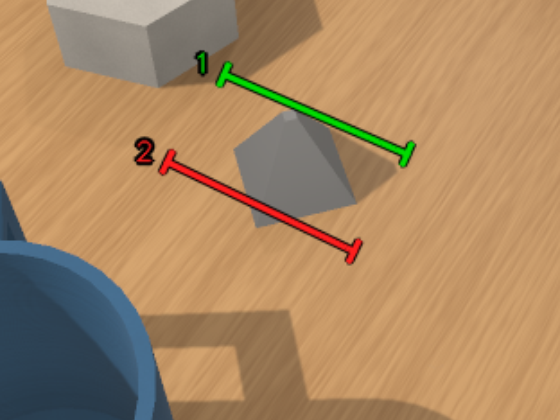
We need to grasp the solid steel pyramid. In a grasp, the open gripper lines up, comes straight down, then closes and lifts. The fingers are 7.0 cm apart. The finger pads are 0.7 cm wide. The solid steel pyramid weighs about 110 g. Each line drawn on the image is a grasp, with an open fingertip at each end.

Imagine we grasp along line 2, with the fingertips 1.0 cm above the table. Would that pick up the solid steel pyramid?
No.
